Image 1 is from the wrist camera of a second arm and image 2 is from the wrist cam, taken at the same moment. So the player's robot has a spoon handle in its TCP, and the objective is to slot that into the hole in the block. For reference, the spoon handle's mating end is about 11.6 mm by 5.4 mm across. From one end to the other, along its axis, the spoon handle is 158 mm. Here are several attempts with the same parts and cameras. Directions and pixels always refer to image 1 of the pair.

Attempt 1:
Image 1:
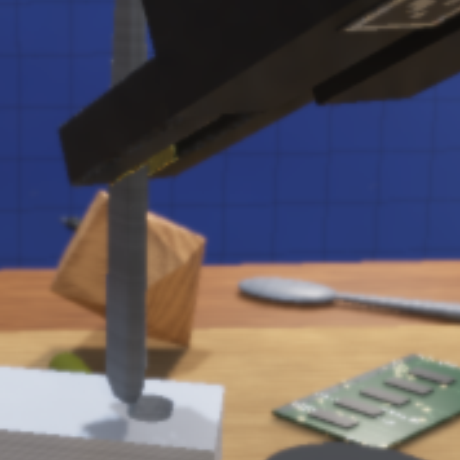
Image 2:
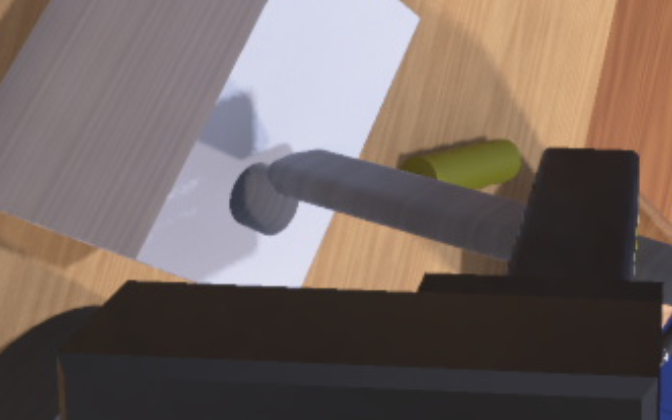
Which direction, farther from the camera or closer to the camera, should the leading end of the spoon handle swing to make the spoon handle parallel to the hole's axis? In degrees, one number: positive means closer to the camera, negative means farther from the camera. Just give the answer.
0
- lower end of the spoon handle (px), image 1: (124, 398)

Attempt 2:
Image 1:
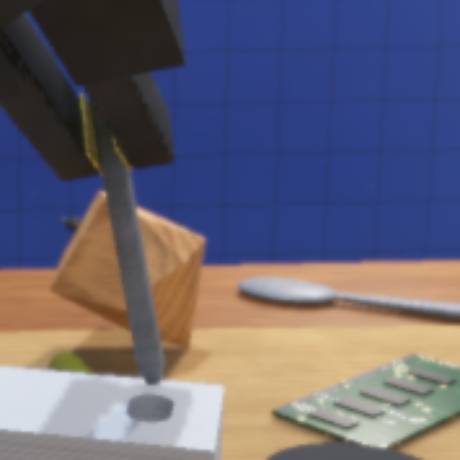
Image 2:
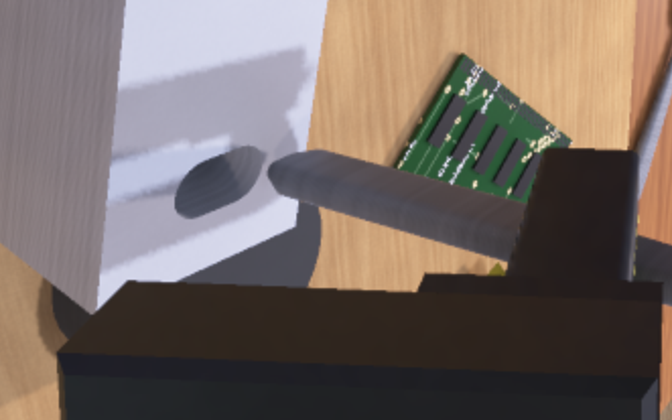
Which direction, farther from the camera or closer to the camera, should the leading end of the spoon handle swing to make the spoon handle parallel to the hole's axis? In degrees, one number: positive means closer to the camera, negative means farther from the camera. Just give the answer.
-5
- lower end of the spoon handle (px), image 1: (154, 380)

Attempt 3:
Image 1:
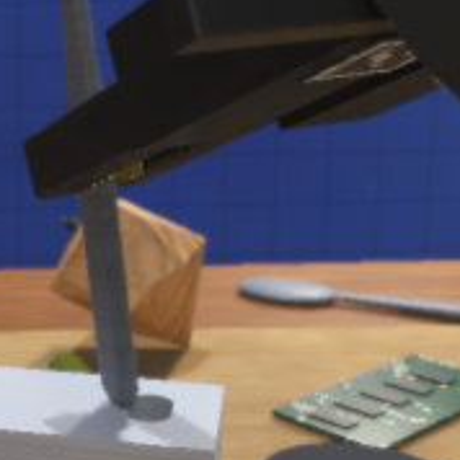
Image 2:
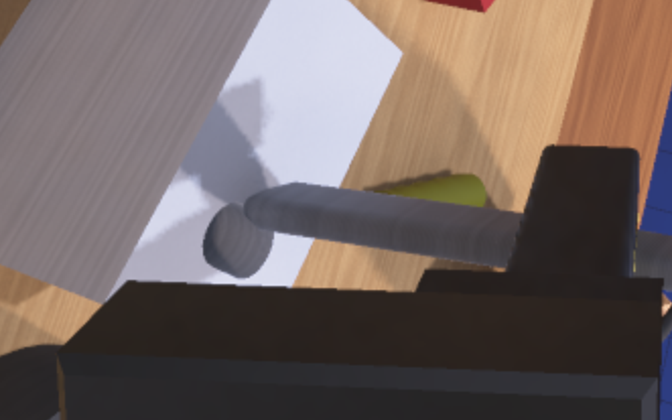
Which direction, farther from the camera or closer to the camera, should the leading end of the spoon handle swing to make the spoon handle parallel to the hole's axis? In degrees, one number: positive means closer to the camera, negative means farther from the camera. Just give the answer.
-1
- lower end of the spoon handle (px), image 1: (122, 403)

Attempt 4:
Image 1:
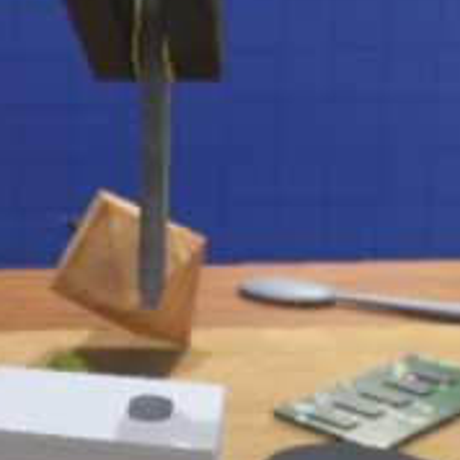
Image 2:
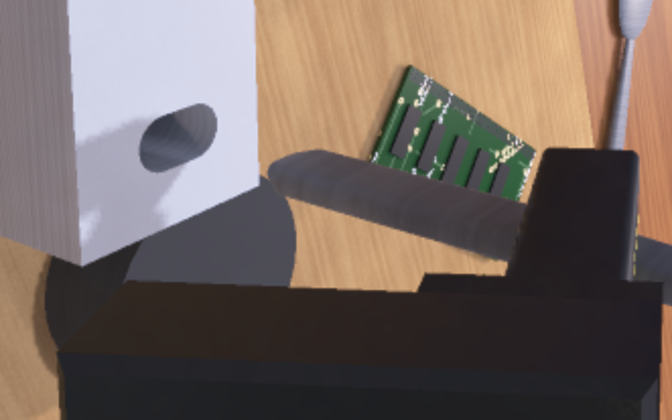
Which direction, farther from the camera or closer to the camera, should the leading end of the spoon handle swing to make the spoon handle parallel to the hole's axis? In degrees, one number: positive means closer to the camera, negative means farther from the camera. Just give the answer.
0
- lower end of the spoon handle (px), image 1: (152, 304)

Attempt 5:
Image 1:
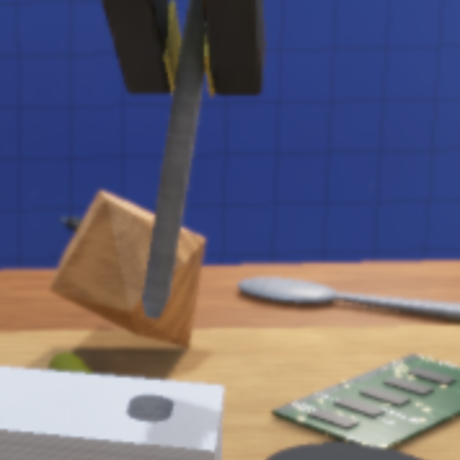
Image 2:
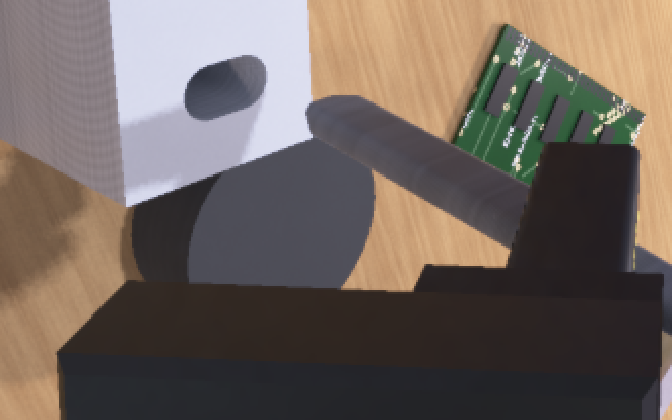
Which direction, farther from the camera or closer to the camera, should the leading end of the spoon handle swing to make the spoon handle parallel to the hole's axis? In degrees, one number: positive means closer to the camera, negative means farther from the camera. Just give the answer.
1
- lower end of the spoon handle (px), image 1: (153, 313)
